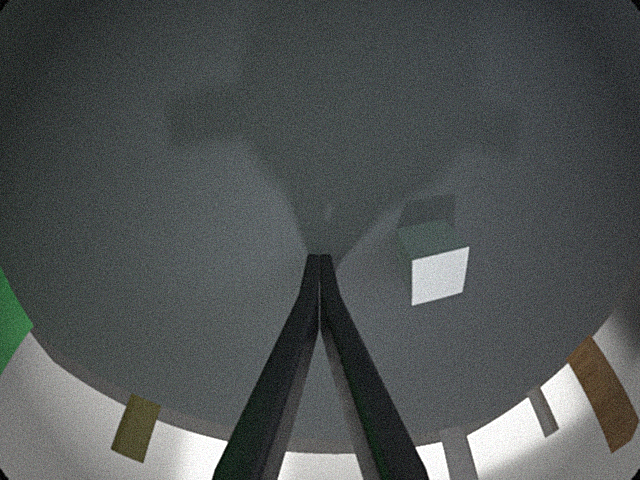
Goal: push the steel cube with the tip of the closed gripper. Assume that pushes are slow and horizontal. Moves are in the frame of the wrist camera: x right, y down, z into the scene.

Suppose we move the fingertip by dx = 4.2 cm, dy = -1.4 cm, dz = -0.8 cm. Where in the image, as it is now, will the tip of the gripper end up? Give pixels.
(424, 240)

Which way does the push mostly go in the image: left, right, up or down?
right

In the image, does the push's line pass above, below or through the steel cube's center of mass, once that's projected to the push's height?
Above it

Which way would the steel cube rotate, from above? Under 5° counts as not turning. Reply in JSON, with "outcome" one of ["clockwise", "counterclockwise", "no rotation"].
{"outcome": "clockwise"}

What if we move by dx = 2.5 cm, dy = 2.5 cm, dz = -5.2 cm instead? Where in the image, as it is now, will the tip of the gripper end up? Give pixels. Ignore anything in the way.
(423, 399)

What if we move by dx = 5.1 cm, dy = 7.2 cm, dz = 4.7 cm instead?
(394, 366)

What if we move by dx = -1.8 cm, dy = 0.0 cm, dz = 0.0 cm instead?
(275, 274)

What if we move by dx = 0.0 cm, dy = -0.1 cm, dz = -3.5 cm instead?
(319, 288)
